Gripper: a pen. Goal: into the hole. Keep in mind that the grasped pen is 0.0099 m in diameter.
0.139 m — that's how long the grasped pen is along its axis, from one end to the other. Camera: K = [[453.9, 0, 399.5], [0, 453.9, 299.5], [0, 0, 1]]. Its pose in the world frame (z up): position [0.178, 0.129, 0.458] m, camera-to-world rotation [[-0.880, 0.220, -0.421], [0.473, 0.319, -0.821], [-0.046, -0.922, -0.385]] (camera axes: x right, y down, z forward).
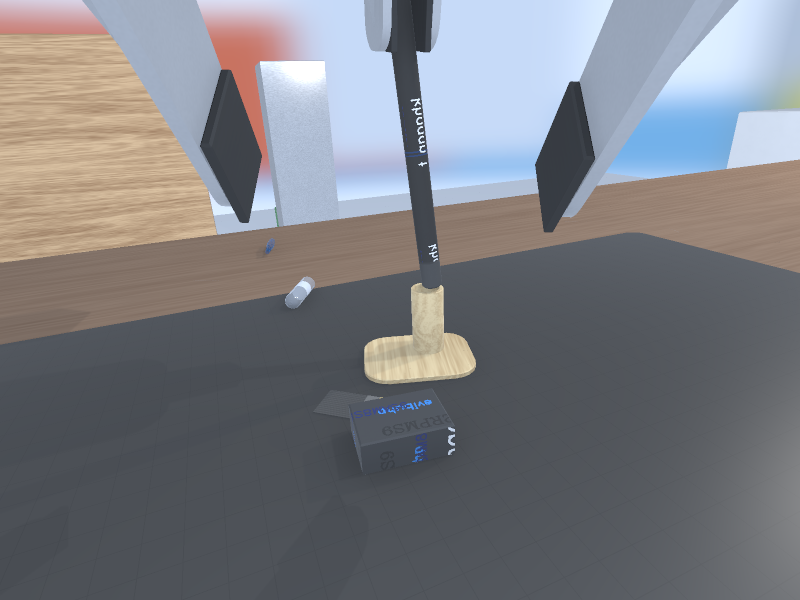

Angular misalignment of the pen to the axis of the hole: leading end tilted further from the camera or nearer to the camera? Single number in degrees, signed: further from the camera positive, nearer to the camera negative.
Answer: 2
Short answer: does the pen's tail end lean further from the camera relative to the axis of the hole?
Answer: No
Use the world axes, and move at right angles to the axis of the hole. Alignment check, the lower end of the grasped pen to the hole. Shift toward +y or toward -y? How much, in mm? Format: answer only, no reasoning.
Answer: -y, 5.7 mm
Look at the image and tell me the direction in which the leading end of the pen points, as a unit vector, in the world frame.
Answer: [-0.10, 0.02, -1.00]
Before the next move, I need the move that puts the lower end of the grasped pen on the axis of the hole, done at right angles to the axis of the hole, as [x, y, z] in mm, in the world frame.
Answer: [-0.4, -5.7, 0.0]
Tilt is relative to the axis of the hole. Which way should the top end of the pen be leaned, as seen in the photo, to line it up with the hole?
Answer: Right
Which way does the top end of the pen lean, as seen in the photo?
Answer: Left
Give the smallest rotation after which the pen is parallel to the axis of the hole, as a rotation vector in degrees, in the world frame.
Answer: [-1, -6, 0]
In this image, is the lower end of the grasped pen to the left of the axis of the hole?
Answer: No
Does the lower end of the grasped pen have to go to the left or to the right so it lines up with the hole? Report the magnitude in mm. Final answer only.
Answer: Left, 2.6 mm
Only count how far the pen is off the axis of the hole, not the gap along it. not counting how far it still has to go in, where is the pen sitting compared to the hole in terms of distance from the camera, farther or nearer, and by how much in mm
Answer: nearer, 5.0 mm
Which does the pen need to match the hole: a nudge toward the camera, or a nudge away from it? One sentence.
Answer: It needs a nudge away from the camera.
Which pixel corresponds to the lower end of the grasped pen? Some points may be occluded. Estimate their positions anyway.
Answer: (432, 285)
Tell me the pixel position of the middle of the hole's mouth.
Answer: (427, 287)
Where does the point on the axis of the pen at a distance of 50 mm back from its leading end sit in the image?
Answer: (419, 182)
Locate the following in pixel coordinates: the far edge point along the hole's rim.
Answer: (426, 283)
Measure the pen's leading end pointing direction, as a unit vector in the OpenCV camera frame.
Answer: [0.14, 0.90, 0.41]
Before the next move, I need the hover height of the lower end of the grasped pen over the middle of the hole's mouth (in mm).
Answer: 3.0 mm
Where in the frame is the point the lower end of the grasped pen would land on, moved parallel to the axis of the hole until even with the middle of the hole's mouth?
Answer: (432, 291)
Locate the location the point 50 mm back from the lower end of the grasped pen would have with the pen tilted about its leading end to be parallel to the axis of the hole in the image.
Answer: (430, 180)
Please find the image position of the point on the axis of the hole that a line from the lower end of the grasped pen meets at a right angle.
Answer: (426, 282)
